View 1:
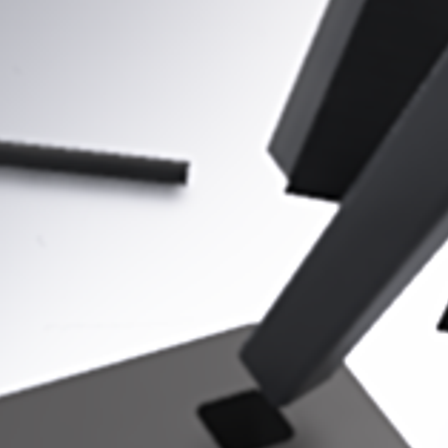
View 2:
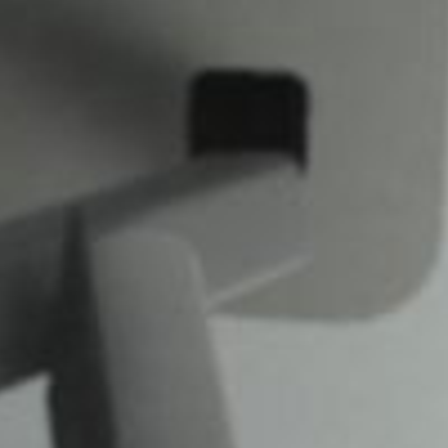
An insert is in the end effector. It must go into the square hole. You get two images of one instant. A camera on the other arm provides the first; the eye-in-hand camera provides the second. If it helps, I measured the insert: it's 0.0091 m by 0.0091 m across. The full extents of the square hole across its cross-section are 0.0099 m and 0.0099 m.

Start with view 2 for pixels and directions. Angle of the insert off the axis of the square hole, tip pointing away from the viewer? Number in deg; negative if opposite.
+9
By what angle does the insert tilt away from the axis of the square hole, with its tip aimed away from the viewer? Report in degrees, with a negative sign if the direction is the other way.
+9
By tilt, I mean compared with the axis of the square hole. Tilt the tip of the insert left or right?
Left
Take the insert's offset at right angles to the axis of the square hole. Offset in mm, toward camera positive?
-4.5 mm
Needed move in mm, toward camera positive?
4.5 mm
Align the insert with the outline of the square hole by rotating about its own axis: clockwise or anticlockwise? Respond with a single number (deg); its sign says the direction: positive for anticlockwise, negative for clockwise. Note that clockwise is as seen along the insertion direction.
-13
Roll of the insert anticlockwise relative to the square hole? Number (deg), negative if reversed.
+13
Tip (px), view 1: (285, 362)
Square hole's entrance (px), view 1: (245, 422)
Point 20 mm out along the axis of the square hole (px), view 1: (262, 293)
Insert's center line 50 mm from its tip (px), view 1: (423, 185)
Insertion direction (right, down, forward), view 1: [0.01, 0.67, 0.75]
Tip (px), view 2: (250, 210)
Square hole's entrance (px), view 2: (247, 126)
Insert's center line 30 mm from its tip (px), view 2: (50, 285)
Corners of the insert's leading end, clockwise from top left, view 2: (191, 156), (294, 150), (312, 267), (208, 269)
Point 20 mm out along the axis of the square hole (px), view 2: (255, 203)
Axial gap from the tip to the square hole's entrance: 7.9 mm
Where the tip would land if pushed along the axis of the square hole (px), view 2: (248, 180)
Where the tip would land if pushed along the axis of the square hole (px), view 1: (278, 410)
